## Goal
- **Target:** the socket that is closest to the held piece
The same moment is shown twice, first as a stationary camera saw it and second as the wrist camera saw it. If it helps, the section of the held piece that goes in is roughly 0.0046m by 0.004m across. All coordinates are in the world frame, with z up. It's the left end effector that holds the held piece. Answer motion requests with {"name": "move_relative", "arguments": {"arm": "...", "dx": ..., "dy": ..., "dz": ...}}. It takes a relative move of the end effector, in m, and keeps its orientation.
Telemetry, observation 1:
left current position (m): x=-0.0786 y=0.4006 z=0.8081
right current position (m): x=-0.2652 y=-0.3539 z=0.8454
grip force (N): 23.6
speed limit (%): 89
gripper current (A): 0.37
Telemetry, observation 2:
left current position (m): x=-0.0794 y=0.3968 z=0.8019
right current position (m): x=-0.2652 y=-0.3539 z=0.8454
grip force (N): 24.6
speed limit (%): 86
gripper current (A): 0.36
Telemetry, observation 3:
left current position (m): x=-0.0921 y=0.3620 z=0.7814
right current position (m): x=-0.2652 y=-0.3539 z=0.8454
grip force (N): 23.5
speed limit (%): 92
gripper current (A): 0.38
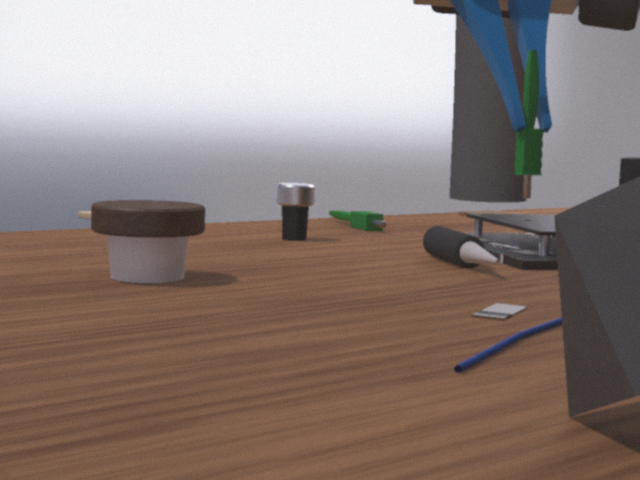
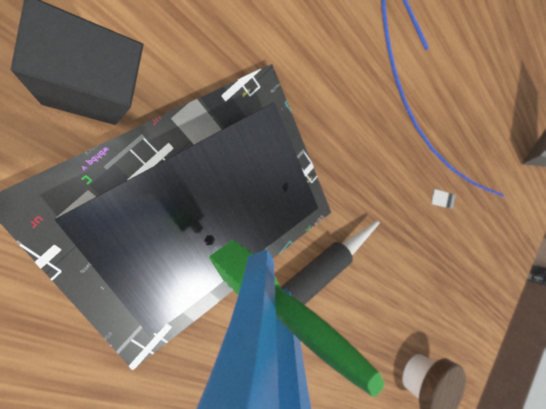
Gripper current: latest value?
0.38 A
